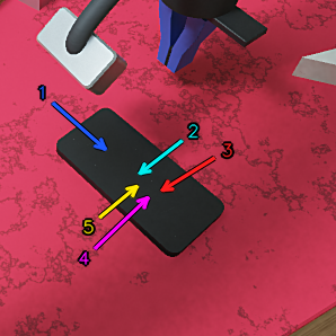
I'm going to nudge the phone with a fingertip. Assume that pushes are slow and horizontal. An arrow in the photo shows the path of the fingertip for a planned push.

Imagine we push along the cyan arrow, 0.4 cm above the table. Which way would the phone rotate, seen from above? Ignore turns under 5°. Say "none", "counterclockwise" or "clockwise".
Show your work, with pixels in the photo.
The push goes from (181, 141) to (140, 173).
In the photo, it goes mostly left.
The center of mass is at (136, 176).
The push's line passes through the center of mass.
Pushing left, through the center of mass, slides it with almost no turn.
Answer: none
